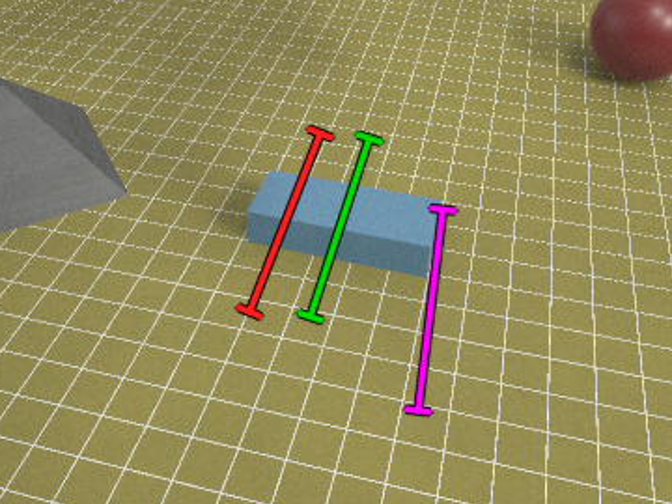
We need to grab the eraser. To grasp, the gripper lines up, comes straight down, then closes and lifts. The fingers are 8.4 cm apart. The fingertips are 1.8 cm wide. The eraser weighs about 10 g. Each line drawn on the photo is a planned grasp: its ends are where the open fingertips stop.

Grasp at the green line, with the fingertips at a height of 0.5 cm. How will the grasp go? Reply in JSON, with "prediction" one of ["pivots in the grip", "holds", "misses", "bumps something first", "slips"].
{"prediction": "holds"}
